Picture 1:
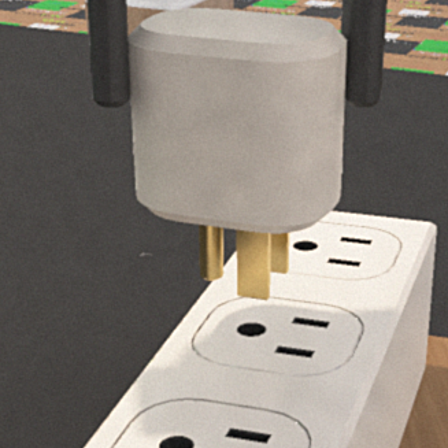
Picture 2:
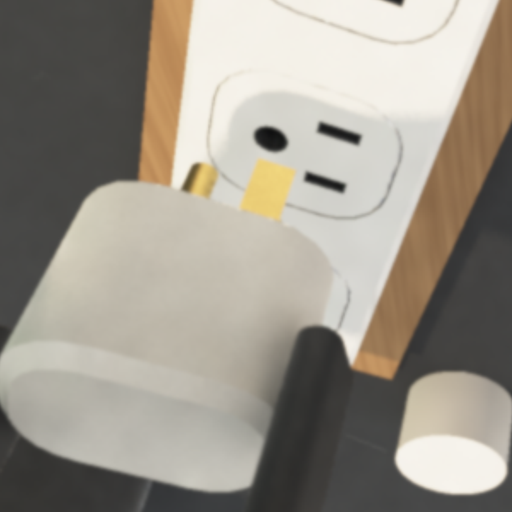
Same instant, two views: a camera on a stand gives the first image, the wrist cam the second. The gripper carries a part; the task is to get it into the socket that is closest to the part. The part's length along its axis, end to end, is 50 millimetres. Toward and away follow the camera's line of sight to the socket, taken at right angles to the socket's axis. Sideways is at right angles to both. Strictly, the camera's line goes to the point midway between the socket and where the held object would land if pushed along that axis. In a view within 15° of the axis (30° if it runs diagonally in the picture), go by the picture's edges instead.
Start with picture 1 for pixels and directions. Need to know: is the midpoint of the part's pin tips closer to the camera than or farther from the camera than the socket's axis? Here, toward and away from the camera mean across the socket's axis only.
farther
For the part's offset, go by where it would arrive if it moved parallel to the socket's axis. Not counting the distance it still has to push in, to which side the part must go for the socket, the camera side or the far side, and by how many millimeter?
To the camera side, 1.8 mm.
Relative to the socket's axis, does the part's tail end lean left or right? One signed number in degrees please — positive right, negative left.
0.8
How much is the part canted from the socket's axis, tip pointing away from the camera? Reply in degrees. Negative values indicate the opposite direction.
-0.9
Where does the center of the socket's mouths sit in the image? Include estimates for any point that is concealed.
[278, 333]
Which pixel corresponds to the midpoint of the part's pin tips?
[239, 280]
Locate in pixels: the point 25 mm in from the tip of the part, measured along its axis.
[238, 161]
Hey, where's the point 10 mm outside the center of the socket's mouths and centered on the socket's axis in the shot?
[278, 289]
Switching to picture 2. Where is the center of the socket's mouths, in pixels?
[303, 149]
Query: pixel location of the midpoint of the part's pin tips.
[240, 181]
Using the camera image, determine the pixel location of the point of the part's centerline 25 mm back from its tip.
[195, 293]
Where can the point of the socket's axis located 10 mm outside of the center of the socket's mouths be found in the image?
[289, 188]
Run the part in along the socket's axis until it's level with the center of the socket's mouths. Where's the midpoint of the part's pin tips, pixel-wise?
[257, 138]
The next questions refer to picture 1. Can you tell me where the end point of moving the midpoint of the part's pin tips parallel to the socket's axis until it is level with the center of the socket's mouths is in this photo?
[240, 329]
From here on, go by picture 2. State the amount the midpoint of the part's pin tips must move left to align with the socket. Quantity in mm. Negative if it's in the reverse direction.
-8.0
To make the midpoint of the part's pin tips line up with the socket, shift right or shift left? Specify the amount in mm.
8.0 mm right
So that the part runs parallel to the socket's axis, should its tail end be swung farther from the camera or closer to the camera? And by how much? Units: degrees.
1.1° farther
